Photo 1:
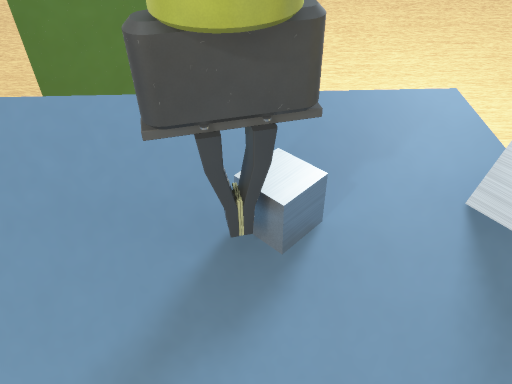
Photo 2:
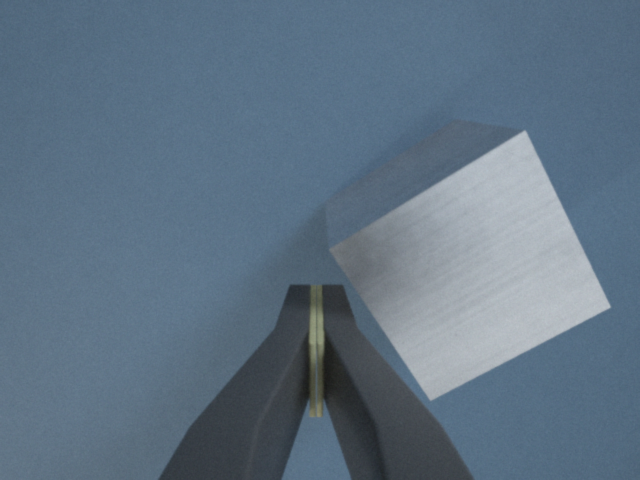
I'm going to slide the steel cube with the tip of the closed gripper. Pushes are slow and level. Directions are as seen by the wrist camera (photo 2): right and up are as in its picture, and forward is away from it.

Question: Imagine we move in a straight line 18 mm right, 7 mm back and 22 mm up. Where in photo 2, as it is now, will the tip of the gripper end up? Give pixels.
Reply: [384, 238]

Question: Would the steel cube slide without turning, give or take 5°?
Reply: No
